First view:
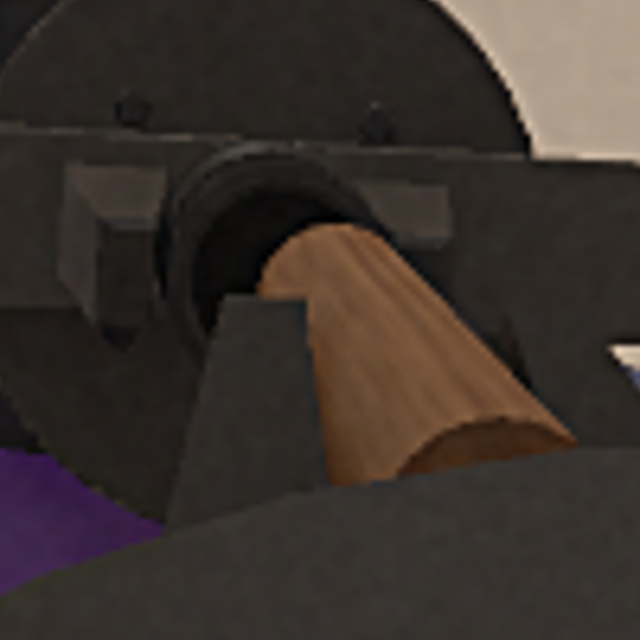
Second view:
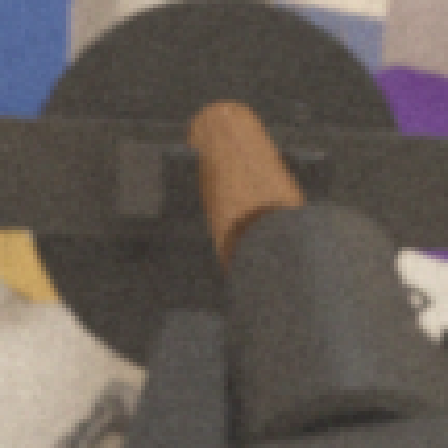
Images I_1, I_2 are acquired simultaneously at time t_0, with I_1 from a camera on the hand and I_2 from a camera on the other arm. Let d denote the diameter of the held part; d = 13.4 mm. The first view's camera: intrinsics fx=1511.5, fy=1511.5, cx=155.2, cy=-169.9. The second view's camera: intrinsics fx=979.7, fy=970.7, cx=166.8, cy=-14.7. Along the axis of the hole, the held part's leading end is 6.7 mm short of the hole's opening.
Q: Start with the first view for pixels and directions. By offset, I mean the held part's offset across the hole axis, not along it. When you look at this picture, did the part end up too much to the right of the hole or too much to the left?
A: right

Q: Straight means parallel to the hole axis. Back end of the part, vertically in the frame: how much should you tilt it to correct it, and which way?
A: 7°, up

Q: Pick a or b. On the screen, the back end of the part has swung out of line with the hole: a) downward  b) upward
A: a

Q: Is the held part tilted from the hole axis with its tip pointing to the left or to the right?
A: Left

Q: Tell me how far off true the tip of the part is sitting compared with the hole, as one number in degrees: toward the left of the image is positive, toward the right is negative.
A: 5°
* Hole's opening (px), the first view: x=281, y=284
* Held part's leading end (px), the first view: x=336, y=303
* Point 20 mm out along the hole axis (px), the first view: x=296, y=317
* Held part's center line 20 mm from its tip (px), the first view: x=384, y=375
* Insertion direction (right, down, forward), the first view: [0.02, 0.17, 0.99]
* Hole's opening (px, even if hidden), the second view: x=312, y=279
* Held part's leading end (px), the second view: x=273, y=253
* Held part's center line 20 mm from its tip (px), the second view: x=249, y=197
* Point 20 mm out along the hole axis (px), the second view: x=296, y=203
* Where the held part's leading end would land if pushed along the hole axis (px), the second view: x=277, y=281
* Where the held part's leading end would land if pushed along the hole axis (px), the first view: x=329, y=293

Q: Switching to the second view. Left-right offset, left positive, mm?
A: 4.3 mm

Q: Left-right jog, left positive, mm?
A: -4.3 mm
